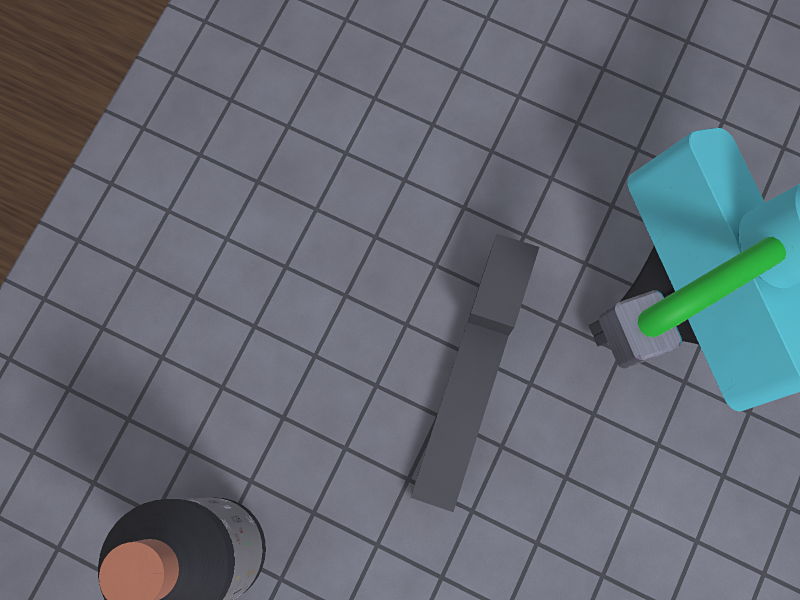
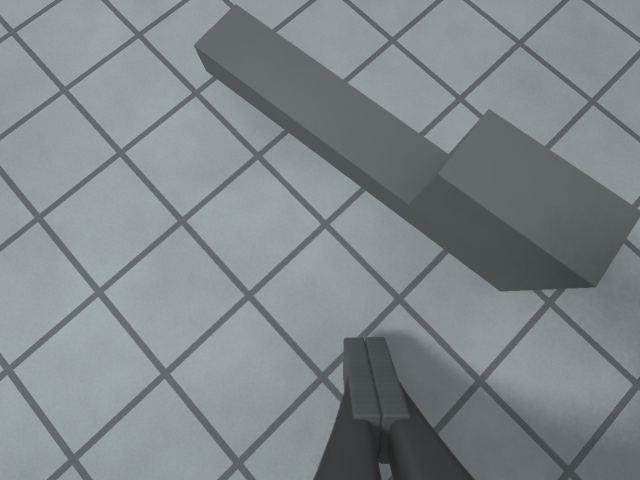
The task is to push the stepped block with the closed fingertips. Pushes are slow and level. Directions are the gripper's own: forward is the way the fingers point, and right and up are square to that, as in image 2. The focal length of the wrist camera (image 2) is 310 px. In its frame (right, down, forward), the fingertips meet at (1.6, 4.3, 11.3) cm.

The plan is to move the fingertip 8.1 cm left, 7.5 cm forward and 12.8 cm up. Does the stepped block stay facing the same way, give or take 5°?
Yes

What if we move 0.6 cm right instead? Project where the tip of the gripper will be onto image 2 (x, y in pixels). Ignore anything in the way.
(379, 357)
